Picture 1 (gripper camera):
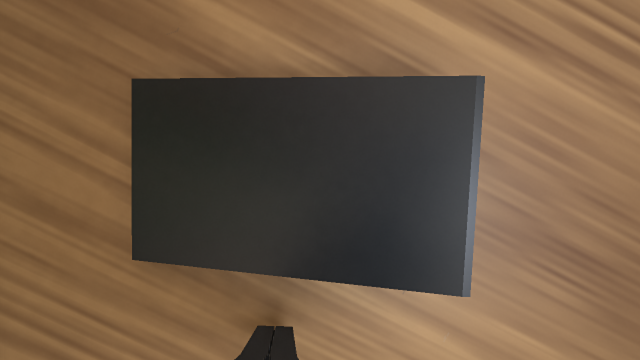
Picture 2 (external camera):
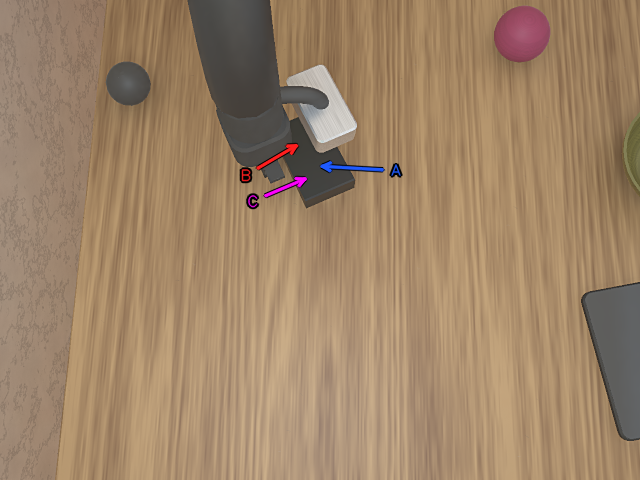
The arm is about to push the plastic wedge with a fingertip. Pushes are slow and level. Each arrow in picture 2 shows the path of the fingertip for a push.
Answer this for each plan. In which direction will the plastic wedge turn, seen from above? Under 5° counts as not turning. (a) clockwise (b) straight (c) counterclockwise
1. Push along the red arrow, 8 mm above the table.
a
